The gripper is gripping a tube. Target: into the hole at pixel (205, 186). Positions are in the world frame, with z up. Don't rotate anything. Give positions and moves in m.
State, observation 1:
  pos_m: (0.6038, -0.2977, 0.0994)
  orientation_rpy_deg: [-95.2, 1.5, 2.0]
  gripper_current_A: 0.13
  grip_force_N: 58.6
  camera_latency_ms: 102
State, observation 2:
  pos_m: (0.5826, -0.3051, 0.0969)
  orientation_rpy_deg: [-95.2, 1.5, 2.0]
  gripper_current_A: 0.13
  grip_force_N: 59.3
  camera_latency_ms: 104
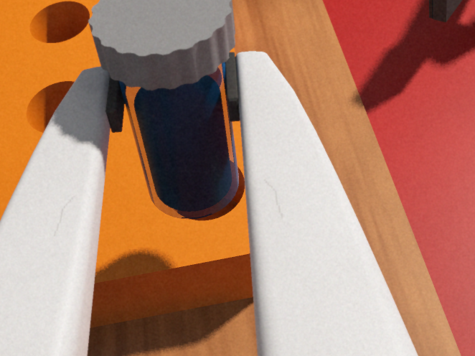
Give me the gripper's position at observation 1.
(0.6038, -0.2977, 0.0994)

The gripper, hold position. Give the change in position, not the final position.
(0.0000, 0.0000, 0.0000)

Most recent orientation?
[-95.2, 1.5, 2.0]
